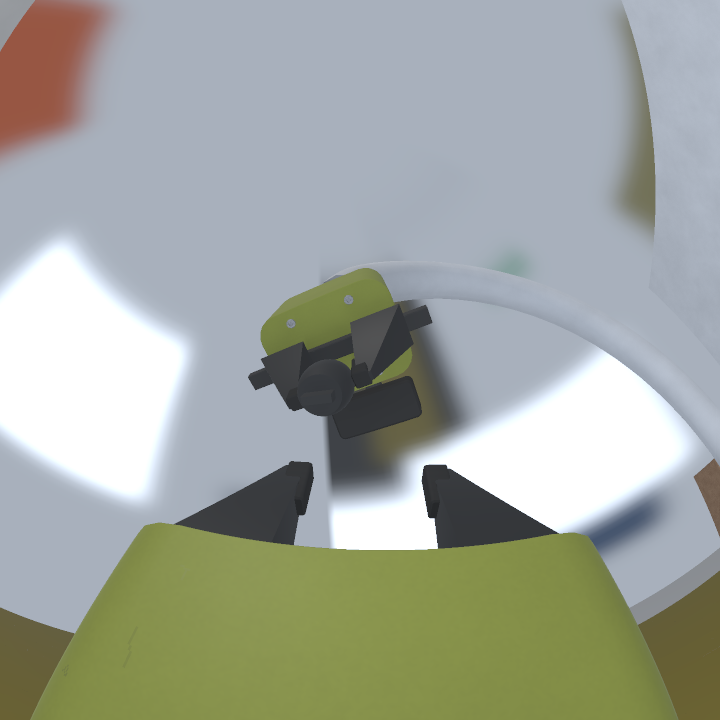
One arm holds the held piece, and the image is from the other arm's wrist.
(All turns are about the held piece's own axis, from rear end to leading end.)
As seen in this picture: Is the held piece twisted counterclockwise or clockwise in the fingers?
clockwise

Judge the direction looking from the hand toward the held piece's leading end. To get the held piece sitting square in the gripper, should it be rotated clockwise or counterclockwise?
clockwise
